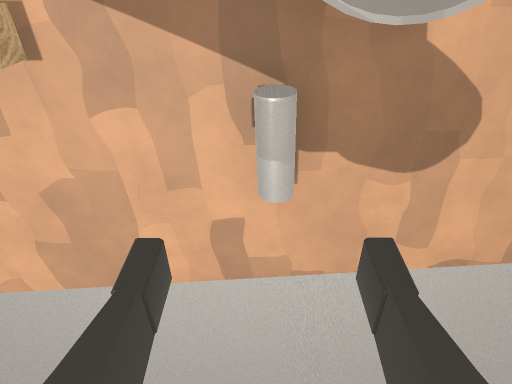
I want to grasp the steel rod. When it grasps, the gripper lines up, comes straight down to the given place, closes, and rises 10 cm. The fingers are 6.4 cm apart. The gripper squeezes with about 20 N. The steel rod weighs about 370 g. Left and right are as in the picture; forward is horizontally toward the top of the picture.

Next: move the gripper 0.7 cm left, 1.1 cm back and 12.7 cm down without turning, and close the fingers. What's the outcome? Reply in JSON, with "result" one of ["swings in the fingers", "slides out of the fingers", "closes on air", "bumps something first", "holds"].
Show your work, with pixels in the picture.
Open fingertips: (203, 132) and (300, 131)
Their height above the table: 2.2 cm
Way in: clear.
The fingers overlap it by 0.6 cm from their tips.
They meet a corner or a slope.
That's too steep for friction to hold.
Answer: {"result": "slides out of the fingers"}

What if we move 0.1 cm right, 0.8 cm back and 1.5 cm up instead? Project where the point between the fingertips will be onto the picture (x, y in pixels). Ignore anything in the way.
(265, 312)

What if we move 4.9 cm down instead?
(262, 181)

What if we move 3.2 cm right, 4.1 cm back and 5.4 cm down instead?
(321, 241)

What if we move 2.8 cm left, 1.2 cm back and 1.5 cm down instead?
(191, 253)

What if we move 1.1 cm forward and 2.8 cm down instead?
(263, 185)

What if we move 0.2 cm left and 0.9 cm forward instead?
(257, 239)

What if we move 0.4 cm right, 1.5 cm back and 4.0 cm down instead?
(270, 218)

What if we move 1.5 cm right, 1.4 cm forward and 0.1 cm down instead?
(312, 224)
